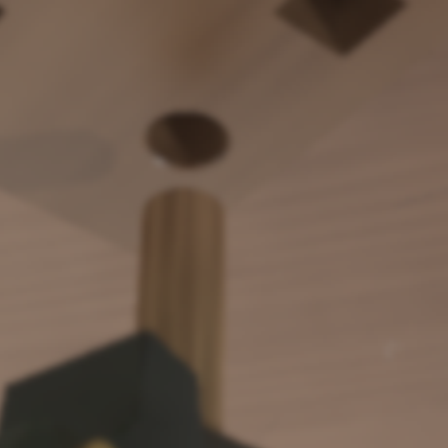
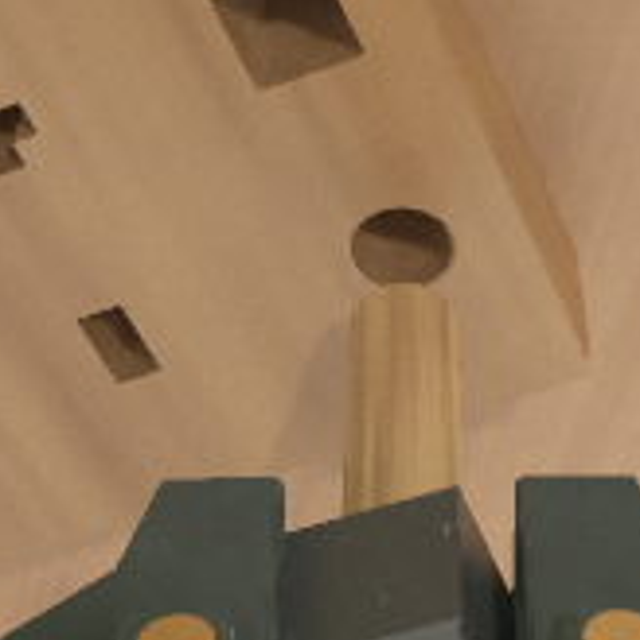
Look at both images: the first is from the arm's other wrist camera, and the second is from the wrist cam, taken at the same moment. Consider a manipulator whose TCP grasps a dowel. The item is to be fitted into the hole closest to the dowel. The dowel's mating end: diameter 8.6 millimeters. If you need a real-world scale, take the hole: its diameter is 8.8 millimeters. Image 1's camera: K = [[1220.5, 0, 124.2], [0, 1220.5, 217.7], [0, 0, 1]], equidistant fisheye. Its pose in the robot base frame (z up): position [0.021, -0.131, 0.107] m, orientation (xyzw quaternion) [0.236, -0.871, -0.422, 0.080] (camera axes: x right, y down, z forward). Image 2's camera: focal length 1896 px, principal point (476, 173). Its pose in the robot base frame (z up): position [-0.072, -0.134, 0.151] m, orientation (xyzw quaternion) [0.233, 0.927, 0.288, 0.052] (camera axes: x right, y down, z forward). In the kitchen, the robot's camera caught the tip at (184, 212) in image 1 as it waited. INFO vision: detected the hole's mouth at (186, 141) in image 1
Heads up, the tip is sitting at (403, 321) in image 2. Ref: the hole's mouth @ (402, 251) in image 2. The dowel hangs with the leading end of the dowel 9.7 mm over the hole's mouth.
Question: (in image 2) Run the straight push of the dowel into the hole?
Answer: Yes. It's lined up and straight, so push it straight in.
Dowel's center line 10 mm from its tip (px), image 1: (181, 291)
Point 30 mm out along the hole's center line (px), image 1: (177, 383)
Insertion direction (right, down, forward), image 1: [0.06, -0.77, 0.63]
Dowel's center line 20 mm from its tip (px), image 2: (401, 489)
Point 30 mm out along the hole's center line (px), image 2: (404, 494)
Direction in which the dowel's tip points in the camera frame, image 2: [-0.03, -0.55, 0.83]
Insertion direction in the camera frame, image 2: [-0.04, -0.56, 0.83]
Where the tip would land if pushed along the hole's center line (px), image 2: (402, 252)
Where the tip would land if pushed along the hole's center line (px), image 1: (186, 142)
